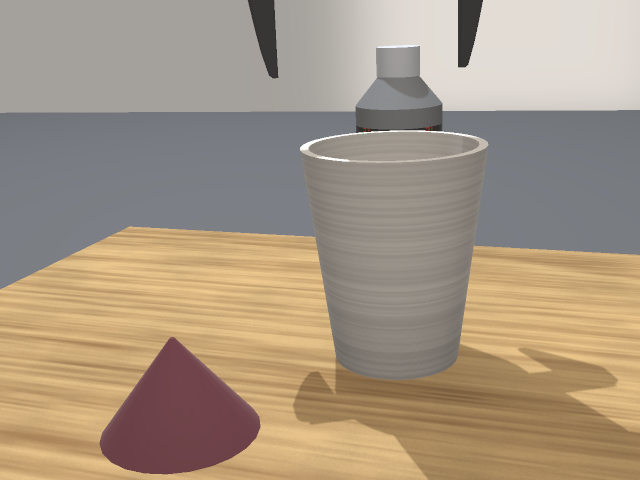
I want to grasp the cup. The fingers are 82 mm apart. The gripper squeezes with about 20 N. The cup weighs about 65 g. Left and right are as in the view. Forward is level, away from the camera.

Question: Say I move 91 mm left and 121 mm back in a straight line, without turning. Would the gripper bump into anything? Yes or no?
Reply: No
